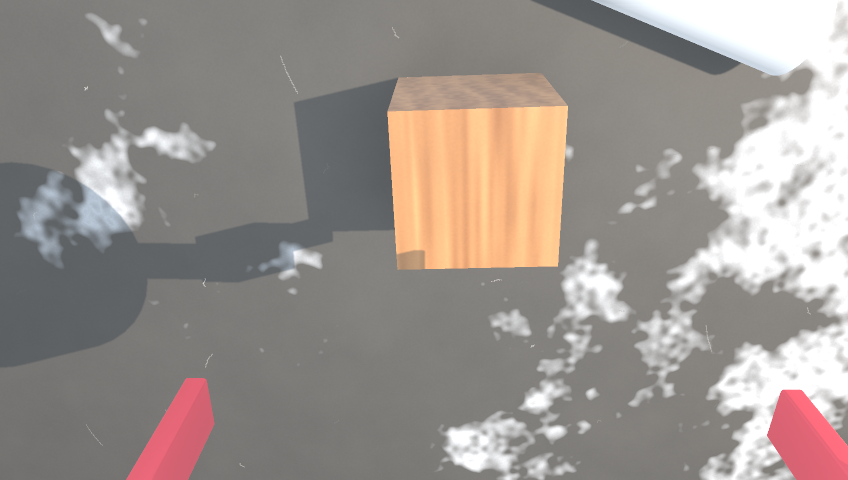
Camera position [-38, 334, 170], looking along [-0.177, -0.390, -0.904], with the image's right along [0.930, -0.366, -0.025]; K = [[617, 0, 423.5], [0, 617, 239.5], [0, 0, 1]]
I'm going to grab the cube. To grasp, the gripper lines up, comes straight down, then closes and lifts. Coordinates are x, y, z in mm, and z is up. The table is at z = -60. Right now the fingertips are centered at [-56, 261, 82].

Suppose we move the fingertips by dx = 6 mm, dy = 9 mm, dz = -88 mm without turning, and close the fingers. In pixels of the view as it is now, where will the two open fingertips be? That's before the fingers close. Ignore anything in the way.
[310, 181] and [645, 186]

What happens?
The fingers miss it, and close on air.
